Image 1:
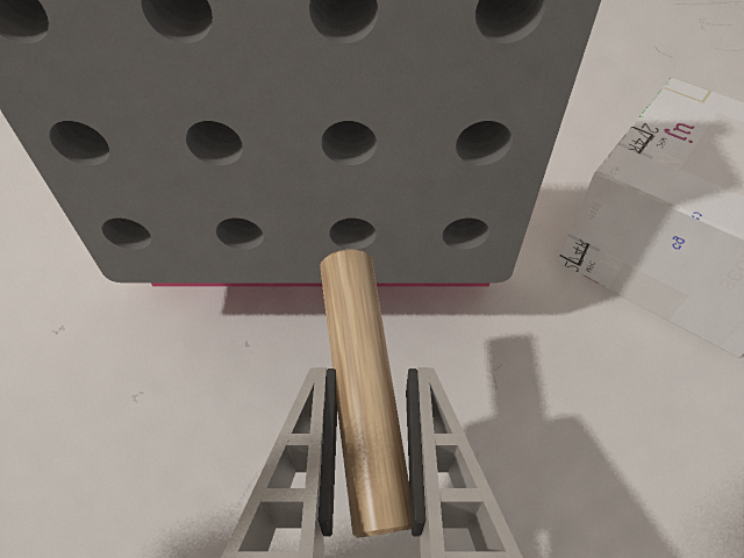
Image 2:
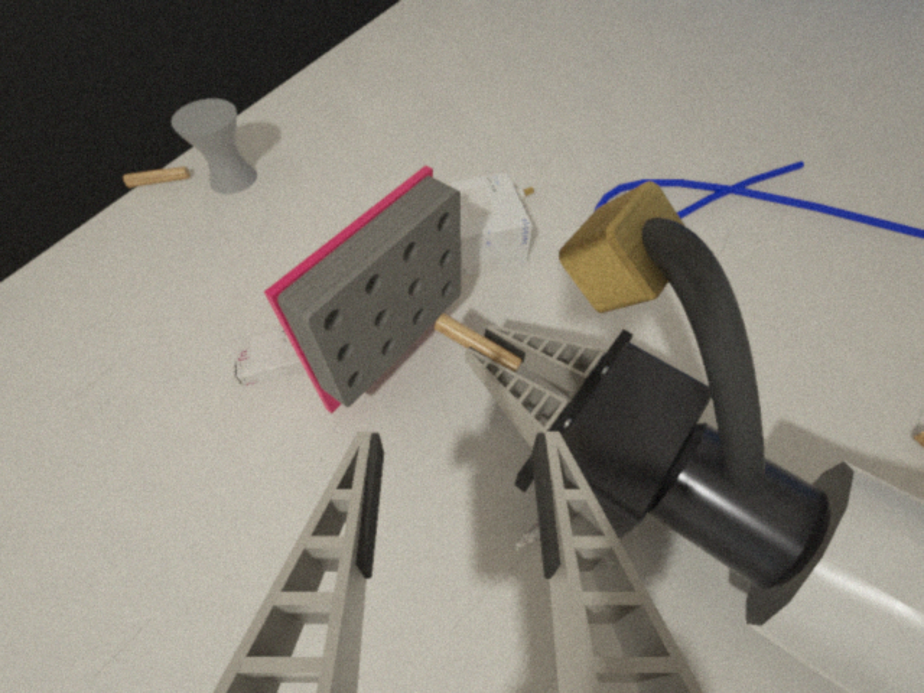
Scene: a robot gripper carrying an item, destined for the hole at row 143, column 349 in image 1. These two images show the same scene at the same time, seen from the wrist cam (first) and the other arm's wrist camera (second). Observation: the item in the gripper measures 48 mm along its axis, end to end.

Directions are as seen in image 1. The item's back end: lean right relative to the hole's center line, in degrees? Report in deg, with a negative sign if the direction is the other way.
9.1

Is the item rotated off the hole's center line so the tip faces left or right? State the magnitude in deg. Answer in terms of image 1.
9.1 degrees left

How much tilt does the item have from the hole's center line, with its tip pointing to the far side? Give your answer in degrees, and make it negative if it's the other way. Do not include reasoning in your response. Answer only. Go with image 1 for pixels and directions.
-12.0

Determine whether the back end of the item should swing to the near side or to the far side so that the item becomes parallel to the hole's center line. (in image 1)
Near side

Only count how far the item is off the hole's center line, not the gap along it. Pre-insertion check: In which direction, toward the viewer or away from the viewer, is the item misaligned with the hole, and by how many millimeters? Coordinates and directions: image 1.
Away from the viewer, 15.4 mm

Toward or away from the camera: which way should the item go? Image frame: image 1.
Toward the camera

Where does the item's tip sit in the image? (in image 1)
[345, 260]

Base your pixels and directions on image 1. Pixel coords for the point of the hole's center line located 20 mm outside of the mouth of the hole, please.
[346, 223]

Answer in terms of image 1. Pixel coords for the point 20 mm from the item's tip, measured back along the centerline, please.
[360, 361]

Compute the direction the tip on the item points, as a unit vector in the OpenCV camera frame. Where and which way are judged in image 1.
[-0.15, -0.90, 0.42]

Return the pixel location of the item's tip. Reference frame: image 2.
[438, 320]

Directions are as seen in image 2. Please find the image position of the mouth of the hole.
[415, 286]

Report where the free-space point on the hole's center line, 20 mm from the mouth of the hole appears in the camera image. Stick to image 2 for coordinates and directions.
[446, 305]

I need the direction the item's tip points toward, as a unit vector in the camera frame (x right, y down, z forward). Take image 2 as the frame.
[-0.85, -0.51, 0.08]

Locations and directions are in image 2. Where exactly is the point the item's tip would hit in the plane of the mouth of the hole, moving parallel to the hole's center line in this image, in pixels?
[416, 306]

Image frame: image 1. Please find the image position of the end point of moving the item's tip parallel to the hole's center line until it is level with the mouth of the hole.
[348, 203]

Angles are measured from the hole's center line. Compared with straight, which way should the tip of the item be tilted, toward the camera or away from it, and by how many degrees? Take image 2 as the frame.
Away from the camera, 15.0°

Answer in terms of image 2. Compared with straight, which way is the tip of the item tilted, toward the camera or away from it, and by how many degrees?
Toward the camera, 15.0°
